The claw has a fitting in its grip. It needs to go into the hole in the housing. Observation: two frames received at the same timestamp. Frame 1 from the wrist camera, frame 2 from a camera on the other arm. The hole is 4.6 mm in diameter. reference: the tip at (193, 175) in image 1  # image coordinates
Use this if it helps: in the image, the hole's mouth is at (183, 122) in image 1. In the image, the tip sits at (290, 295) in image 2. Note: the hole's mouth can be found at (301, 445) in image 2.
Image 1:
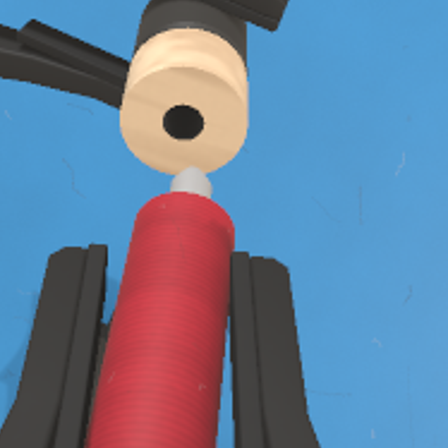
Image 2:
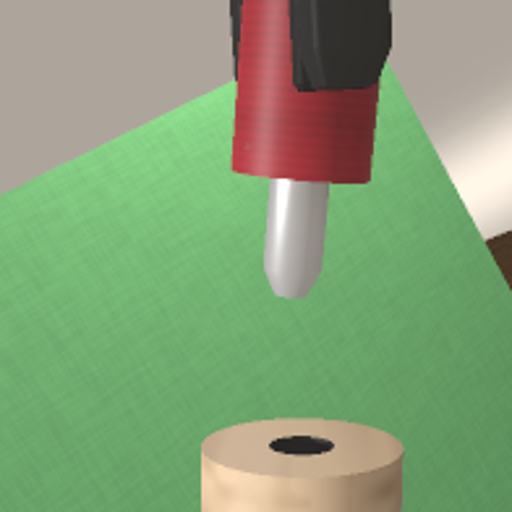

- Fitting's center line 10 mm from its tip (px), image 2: (302, 146)

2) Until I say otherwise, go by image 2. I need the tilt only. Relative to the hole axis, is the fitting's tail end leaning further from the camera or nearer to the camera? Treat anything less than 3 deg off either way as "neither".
neither
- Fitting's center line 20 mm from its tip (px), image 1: (168, 332)
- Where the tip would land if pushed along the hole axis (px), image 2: (289, 439)
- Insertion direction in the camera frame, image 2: [0.00, 0.98, 0.20]
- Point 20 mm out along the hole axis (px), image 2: (303, 150)
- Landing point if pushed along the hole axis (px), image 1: (197, 120)
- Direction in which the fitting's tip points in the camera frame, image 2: [-0.08, 0.97, 0.23]
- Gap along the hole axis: 1.02 cm
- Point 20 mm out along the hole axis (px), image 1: (170, 241)
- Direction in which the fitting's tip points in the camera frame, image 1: [0.13, -0.47, 0.87]

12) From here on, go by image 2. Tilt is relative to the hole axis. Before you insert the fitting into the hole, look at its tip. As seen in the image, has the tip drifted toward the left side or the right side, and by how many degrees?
The left side, 4.6 degrees

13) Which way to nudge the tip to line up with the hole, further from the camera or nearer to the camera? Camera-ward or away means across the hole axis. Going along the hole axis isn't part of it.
Nearer
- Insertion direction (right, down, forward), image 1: [0.08, -0.41, 0.91]

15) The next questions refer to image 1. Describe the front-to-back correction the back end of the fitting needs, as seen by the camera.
Leaning toward the camera

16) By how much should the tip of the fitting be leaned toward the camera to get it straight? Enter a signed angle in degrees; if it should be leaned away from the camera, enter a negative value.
-4.0°
